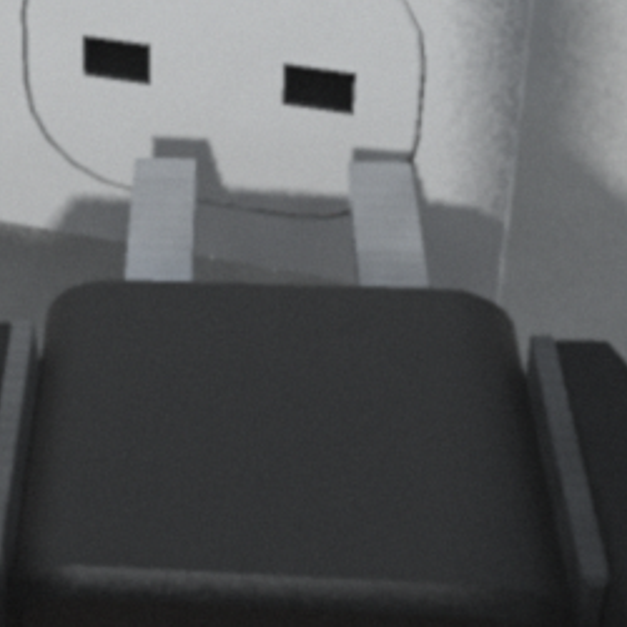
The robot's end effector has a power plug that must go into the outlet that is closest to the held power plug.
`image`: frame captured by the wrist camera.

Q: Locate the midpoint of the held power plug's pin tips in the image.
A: (271, 170)

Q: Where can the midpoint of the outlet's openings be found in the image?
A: (215, 74)

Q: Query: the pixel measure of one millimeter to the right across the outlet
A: 9.4

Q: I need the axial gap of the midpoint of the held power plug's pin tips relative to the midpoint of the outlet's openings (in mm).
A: 5.3

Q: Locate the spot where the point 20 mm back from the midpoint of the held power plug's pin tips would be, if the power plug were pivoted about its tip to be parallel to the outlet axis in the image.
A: (243, 317)

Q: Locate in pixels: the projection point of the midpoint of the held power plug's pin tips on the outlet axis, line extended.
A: (207, 104)

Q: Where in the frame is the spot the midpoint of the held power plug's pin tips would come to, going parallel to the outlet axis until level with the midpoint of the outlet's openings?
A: (277, 137)

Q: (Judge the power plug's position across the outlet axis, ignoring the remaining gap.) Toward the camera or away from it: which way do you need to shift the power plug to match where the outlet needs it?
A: Toward

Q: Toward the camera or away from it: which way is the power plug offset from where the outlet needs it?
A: Away

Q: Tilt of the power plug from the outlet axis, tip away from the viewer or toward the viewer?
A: Toward

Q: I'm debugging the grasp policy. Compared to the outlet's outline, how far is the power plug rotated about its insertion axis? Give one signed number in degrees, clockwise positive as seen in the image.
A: -2°
